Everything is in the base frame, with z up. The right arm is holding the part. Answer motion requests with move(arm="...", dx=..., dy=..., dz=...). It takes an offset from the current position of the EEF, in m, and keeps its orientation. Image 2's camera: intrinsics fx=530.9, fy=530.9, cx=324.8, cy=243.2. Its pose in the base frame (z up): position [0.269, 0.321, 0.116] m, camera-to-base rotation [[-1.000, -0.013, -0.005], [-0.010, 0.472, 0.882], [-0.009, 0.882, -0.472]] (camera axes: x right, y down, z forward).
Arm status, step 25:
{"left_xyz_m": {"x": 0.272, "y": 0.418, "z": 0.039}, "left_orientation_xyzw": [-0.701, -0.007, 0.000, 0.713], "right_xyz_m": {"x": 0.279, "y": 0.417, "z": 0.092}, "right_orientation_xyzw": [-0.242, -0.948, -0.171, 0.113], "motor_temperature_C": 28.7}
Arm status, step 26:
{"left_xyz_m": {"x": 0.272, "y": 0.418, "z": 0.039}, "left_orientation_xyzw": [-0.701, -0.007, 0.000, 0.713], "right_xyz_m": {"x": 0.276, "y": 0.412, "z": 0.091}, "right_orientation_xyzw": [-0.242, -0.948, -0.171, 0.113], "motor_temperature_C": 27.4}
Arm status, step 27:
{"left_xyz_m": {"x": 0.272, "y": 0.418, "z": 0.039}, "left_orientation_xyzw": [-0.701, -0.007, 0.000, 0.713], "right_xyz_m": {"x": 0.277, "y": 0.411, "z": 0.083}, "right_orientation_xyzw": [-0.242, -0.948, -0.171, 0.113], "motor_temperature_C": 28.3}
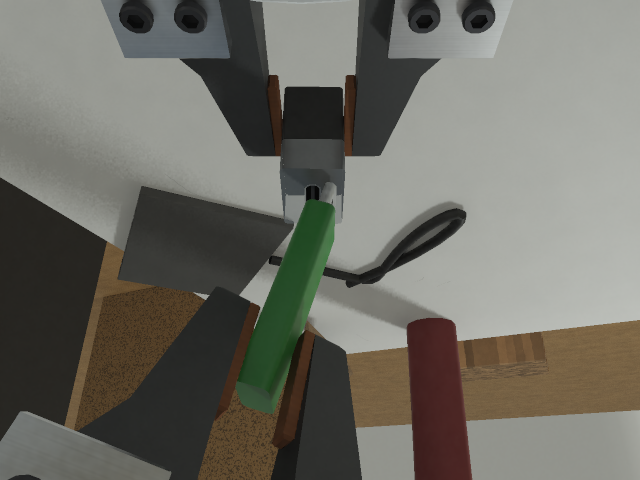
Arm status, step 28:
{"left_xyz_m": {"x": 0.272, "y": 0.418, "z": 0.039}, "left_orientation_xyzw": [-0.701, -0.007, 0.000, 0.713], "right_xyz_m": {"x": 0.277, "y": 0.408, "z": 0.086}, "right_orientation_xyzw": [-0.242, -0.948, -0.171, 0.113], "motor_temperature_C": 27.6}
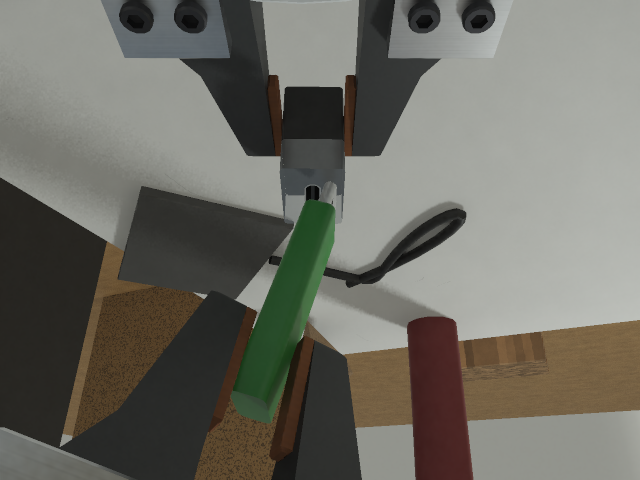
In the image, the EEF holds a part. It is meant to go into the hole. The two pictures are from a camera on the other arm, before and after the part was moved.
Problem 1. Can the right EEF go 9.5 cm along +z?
move(arm="right", dx=0.000, dy=0.000, dz=0.095)
